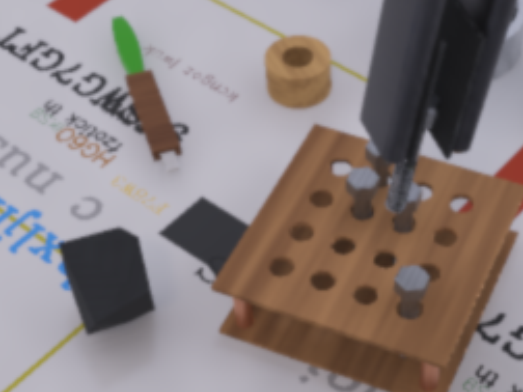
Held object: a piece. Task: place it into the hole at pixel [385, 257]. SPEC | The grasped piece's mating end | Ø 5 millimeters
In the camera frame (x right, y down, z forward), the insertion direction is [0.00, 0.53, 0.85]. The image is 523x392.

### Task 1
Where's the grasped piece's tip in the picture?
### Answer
(395, 206)
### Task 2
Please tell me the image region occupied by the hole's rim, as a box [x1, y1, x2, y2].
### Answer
[373, 248, 397, 267]
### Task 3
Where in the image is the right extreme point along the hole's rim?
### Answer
(397, 258)
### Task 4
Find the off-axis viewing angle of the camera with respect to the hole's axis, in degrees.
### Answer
41 degrees
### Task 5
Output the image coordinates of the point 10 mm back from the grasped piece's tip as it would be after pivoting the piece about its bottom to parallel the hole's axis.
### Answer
(396, 175)
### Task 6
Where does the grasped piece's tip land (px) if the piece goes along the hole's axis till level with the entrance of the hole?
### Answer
(391, 280)
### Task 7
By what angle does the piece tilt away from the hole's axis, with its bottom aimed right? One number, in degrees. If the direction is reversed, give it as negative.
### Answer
-9
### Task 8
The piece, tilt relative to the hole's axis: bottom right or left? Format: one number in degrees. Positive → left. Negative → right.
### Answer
+9
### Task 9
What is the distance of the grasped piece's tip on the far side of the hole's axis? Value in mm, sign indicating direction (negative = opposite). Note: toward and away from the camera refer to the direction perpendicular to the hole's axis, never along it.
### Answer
-7.7
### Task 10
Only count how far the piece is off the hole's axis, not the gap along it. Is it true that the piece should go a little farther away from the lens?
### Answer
Yes
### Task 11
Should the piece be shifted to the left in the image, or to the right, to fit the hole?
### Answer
It should be shifted to the left.
